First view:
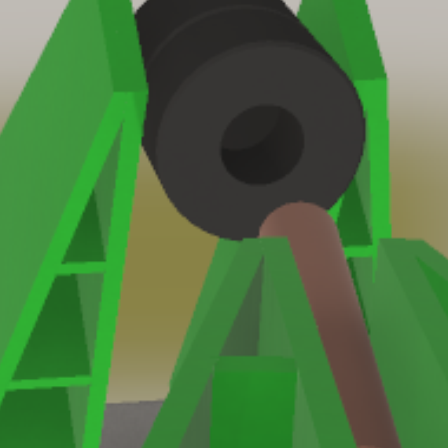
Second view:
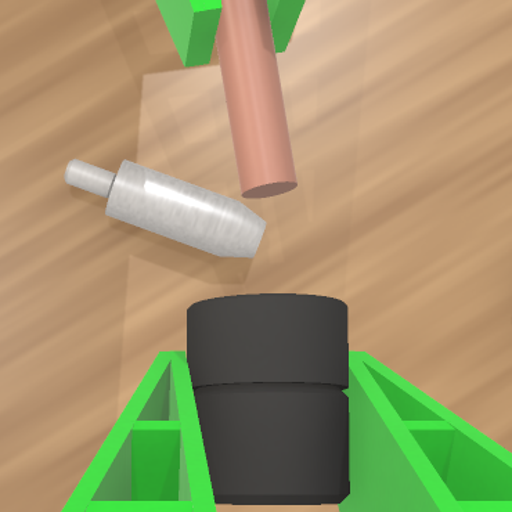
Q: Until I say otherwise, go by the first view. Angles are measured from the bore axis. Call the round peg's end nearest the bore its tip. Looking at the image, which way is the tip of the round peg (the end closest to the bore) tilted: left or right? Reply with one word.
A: right
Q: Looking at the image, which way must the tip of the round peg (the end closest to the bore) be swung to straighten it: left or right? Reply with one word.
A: left
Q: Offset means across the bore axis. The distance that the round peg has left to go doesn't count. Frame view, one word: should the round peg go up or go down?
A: up
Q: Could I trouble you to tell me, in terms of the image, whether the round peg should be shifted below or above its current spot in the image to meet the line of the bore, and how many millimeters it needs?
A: Above, 3 mm
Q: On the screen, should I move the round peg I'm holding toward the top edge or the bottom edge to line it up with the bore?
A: top
